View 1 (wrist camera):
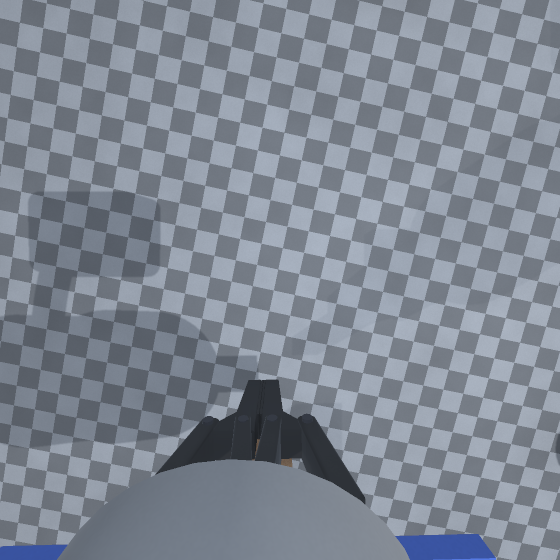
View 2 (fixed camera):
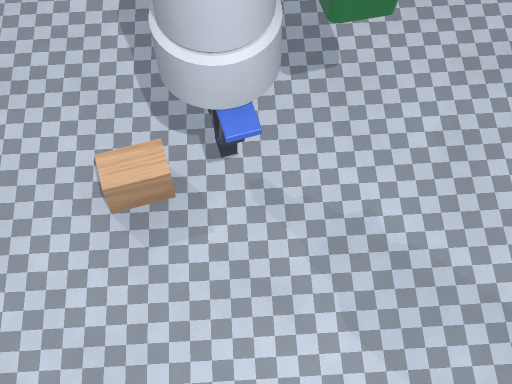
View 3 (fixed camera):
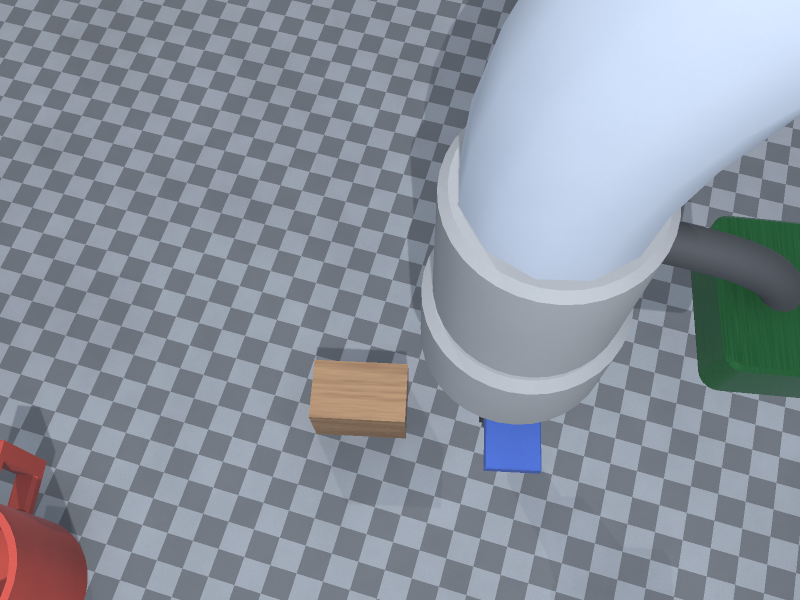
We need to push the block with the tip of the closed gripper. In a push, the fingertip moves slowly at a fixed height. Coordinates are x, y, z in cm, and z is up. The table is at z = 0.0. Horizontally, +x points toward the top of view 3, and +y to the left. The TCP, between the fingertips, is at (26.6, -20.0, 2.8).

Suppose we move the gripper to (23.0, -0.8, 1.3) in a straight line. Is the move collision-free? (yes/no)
no
